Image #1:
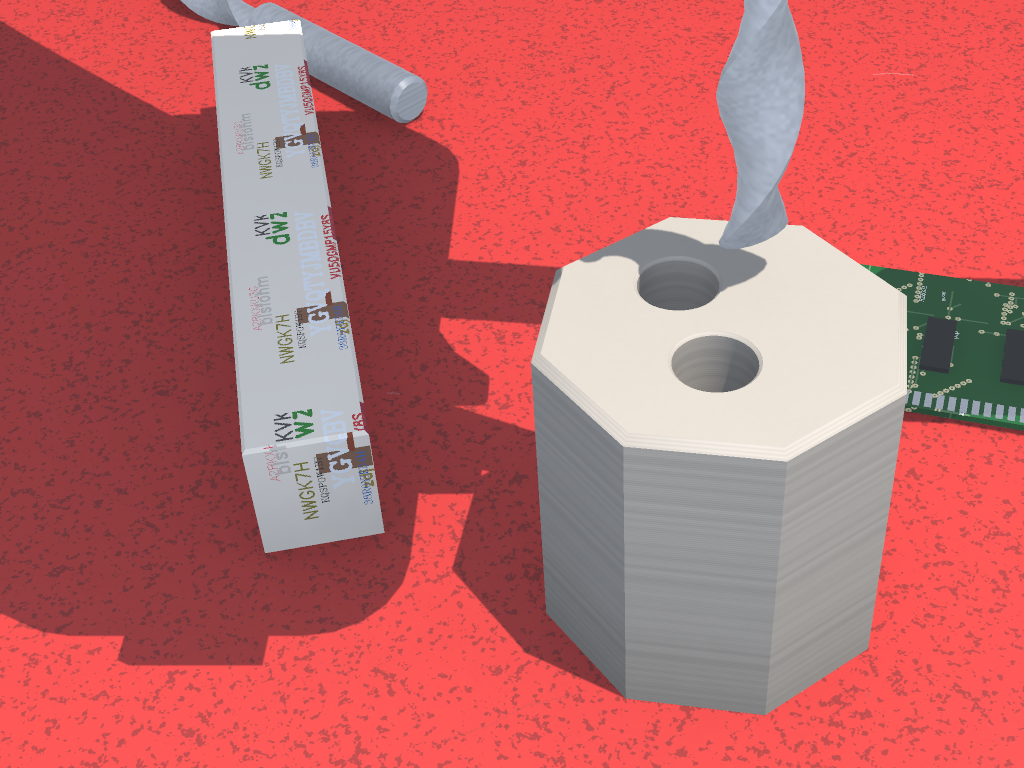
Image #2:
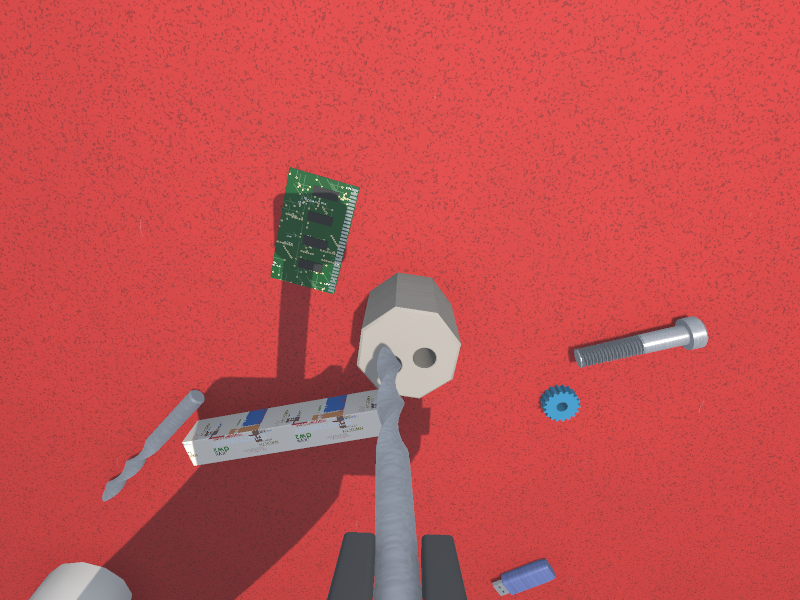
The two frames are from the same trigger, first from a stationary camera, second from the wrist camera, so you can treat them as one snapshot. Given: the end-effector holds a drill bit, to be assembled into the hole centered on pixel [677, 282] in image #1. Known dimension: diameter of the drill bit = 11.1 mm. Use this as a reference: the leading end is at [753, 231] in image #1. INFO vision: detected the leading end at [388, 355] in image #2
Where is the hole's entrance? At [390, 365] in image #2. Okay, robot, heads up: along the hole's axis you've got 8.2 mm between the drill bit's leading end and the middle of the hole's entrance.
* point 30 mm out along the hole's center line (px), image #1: [681, 95]
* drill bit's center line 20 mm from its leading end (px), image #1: [759, 109]
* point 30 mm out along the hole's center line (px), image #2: [387, 401]
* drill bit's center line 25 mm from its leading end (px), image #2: [389, 385]
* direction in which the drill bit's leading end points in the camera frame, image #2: [-0.03, -0.40, 0.91]
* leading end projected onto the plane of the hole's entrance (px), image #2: [389, 347]
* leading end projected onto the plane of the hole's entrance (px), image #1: [750, 279]

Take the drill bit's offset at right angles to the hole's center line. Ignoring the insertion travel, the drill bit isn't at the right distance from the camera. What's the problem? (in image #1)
It's too far from the camera.

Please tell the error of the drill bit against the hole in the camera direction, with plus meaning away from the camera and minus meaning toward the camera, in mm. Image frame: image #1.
+1 mm

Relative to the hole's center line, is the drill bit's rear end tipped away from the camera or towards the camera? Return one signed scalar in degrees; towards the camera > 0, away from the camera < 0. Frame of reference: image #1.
3

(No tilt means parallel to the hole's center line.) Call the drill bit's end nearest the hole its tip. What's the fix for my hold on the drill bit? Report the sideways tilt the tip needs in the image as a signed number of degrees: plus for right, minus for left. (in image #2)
3°

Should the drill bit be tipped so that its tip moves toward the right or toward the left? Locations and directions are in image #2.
Its tip should move toward the right.
